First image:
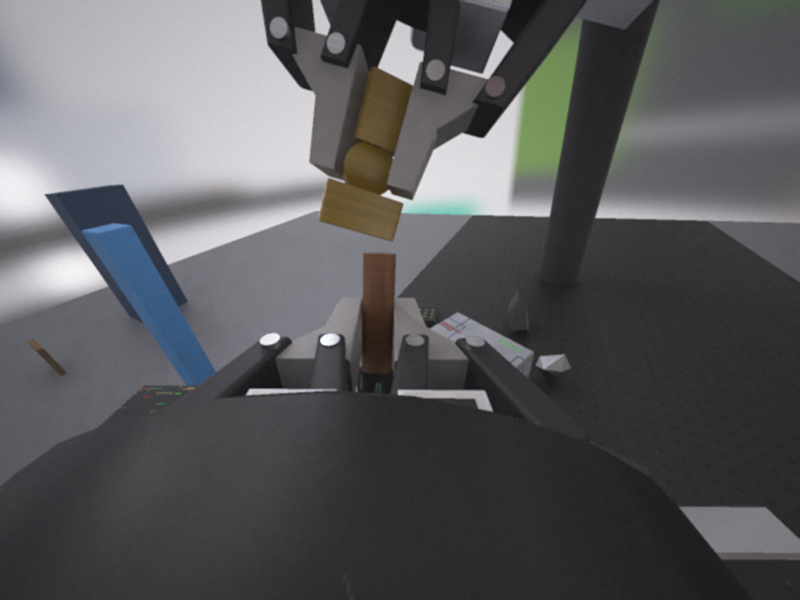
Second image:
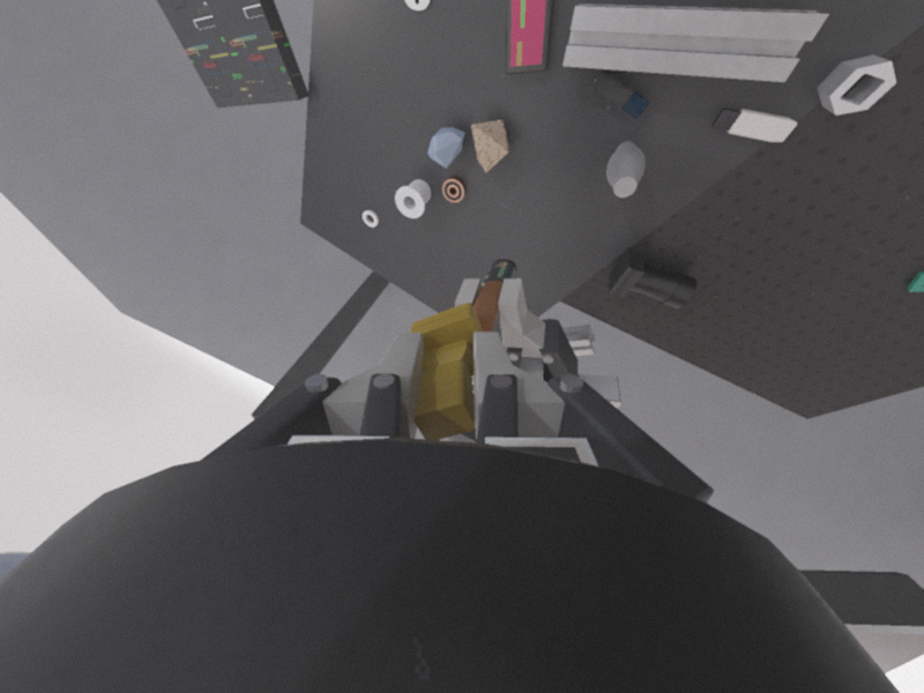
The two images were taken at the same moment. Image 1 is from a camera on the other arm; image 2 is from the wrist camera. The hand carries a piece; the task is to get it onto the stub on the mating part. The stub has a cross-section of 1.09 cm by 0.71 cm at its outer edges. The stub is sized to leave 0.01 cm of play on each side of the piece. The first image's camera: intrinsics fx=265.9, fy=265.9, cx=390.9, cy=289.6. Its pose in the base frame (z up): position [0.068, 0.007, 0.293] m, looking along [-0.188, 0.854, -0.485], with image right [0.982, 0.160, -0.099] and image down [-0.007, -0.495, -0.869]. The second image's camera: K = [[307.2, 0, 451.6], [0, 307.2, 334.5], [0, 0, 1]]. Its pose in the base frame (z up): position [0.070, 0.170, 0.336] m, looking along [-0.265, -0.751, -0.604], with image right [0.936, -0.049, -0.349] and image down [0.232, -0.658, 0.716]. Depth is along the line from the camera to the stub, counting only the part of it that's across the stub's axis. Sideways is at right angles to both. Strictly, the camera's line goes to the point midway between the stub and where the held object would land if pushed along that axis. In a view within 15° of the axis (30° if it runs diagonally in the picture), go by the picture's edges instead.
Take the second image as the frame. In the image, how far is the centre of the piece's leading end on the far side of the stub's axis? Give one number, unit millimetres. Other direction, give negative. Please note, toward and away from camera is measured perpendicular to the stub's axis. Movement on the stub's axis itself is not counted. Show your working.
The second image: leading end at [450, 334], stub at [478, 328]
The first image: leading end at [353, 229], stub at [379, 253]
Let g be the gap along the axis, d the offset away from the second image's camera, and s the offset to the right in the second image
s ≈ -7.9 mm
In the second image it looks 6.0 mm out along the axis: 0.51 g + 0.86 d + 0.06 s = 6.0
In the first image it looks 7.2 mm out along the axis: 1.0 g - 0.06 d - 0.04 s = 7.2
Solving: g = 7.1 mm, d = 3.3 mm
Answer: 3.3
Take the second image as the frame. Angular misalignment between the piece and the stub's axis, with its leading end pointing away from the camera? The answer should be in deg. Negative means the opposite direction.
6
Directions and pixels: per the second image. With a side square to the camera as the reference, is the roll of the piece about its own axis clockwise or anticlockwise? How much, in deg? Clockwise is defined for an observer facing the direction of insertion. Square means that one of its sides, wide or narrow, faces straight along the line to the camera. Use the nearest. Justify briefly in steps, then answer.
Across its leading end, its midline runs from [421, 344] to [480, 324]
Square to the camera, that would run from [418, 332] to [482, 336]
So it's rolled about 26° anticlockwise
Answer: anticlockwise, 26 degrees
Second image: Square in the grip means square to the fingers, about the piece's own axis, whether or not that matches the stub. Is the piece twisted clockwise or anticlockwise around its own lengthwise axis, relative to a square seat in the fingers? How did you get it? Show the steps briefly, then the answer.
Across its leading end, its midline runs from [421, 344] to [480, 324]
Square in the fingers, that would run from [418, 334] to [482, 334]
So it's rolled about 21° anticlockwise
Answer: anticlockwise
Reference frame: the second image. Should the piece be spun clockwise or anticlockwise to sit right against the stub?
clockwise
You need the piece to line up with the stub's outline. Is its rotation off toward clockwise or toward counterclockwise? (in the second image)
It's off toward counterclockwise.
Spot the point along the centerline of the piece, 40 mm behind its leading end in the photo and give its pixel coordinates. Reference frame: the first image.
[387, 94]
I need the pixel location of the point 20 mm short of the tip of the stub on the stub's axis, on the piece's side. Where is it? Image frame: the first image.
[381, 188]
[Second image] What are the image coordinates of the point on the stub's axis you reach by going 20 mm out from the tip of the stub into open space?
[465, 357]
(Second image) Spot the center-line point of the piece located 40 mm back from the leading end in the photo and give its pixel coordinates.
[444, 414]
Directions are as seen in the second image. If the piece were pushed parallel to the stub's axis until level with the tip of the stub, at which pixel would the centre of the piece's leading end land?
[455, 325]
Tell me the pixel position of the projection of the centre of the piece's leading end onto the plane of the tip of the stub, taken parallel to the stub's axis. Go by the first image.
[353, 252]
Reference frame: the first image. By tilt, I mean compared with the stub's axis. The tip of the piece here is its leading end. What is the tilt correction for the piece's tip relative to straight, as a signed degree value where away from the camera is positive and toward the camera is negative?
-2°
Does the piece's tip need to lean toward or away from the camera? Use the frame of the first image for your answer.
It needs to lean toward the camera.
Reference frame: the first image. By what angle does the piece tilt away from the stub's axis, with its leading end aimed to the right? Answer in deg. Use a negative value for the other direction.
-14
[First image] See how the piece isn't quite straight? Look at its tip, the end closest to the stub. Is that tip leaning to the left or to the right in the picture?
Left
